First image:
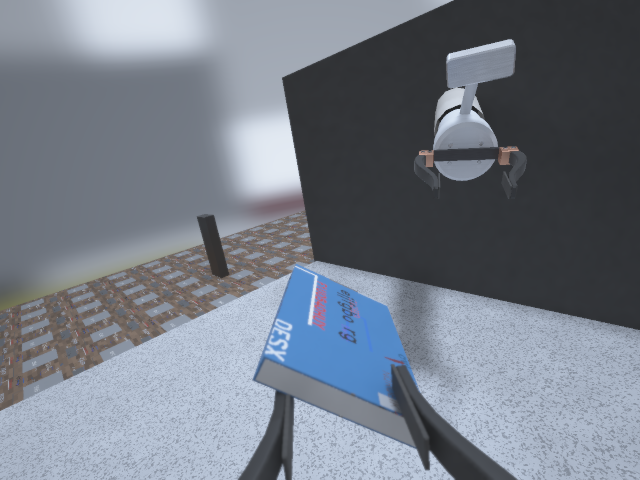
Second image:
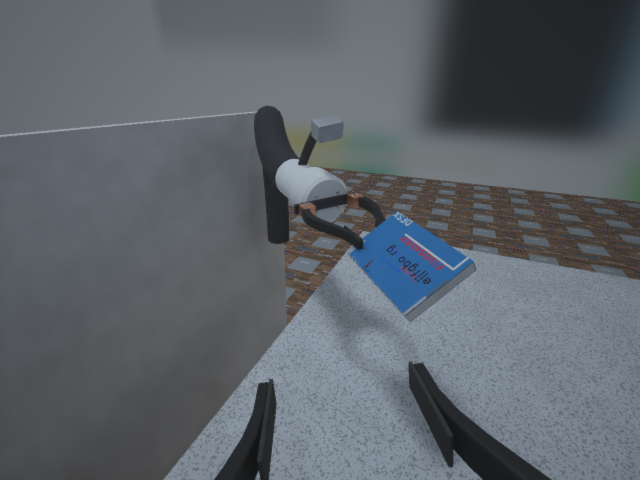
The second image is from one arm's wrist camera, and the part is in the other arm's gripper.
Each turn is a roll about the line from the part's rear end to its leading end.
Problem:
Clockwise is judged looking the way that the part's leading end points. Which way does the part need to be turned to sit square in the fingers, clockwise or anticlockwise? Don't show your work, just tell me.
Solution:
anticlockwise

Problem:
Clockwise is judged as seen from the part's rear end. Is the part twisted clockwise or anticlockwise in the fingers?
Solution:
clockwise

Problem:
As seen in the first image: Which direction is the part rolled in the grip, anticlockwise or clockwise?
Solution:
clockwise
